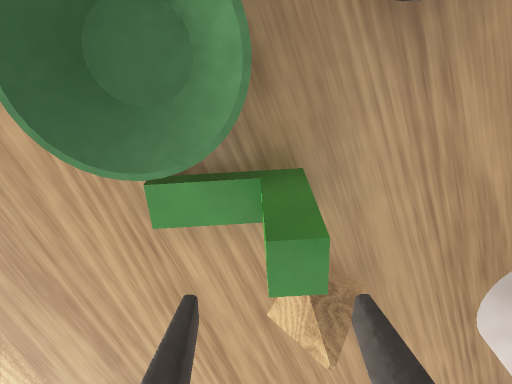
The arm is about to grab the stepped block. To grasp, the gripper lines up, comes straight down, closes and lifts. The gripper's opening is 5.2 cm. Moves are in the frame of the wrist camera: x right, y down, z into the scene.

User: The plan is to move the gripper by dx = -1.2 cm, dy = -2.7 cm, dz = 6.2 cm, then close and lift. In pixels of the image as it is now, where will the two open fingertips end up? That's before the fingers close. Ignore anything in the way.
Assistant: (194, 215) and (296, 215)

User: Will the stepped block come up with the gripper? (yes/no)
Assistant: no

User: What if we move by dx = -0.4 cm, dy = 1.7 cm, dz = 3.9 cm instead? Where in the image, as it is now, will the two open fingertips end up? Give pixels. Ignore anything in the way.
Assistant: (203, 318) and (319, 317)

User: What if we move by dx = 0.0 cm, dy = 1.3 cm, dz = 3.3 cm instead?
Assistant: (211, 313) and (331, 312)

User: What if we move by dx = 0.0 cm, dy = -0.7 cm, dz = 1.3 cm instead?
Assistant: (203, 279) and (344, 278)

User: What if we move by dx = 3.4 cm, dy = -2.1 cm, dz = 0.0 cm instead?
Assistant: (300, 246) and (454, 246)
